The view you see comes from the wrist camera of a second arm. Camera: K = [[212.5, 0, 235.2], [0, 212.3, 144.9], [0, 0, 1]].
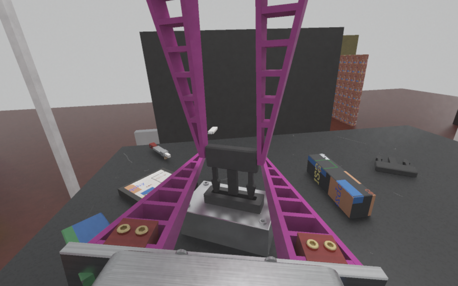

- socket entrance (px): (233, 194)
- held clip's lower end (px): (233, 193)
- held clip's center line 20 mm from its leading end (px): (232, 171)
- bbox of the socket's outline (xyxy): [210, 188, 257, 200]
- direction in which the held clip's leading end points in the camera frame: [0.04, 0.93, 0.38]
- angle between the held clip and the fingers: 0 degrees
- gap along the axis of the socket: 0.9 mm
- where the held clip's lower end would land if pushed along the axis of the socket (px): (233, 194)
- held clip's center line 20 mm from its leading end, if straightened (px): (232, 171)

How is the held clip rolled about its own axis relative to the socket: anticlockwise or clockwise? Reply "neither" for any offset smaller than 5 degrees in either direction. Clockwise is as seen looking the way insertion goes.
neither

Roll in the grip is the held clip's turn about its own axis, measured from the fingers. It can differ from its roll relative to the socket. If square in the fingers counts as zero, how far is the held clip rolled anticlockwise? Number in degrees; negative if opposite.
0
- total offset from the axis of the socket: 0.1 mm
